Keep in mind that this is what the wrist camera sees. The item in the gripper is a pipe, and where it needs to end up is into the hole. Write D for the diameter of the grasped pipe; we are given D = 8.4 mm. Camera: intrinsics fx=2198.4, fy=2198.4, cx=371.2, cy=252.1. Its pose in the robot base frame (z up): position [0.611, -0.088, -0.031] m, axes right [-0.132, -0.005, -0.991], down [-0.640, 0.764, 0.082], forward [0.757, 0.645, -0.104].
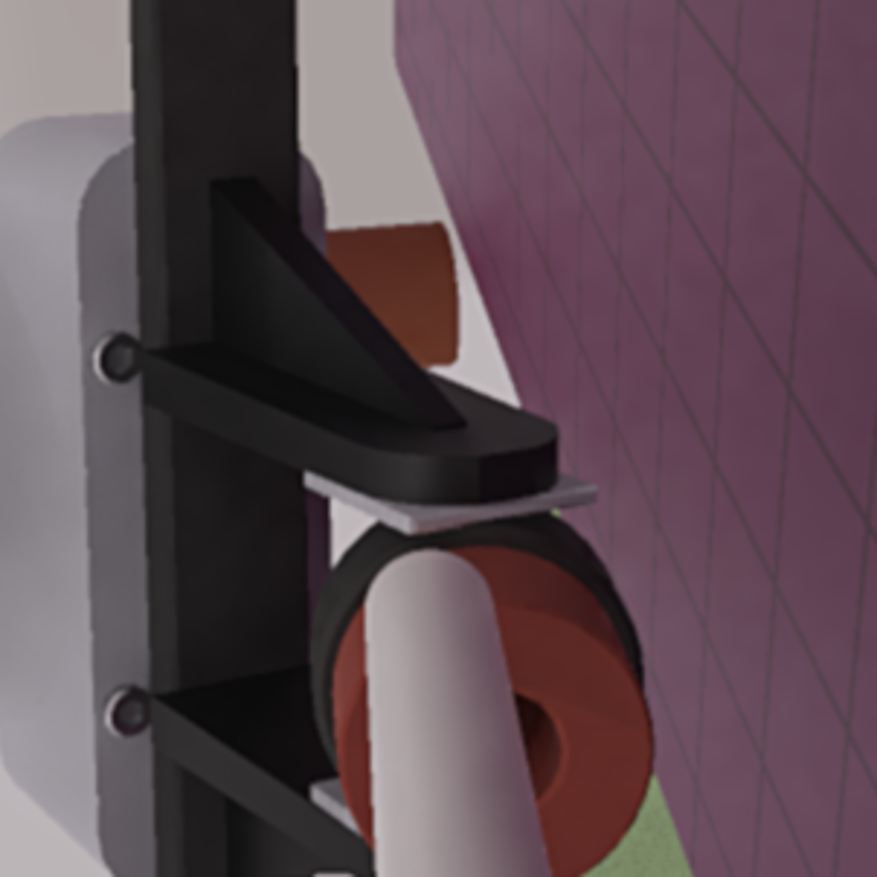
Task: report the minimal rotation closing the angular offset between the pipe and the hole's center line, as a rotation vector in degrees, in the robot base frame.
[1, -1, 2]
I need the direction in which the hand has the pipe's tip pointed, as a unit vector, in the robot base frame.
[0.86, 0.50, -0.10]
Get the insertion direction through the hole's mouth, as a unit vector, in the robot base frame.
[0.85, 0.52, -0.07]
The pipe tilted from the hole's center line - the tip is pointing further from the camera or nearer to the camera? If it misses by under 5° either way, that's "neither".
neither
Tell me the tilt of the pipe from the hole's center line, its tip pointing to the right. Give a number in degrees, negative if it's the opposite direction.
2
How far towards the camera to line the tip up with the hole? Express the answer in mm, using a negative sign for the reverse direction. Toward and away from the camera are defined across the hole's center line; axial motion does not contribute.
-13
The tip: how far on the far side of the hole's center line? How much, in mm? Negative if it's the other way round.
-13
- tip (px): (429, 611)
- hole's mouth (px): (497, 755)
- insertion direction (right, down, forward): [-0.04, -0.15, 0.99]
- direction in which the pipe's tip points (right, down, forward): [-0.02, -0.18, 0.98]
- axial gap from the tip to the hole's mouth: 5 mm
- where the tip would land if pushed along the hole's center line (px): (424, 590)
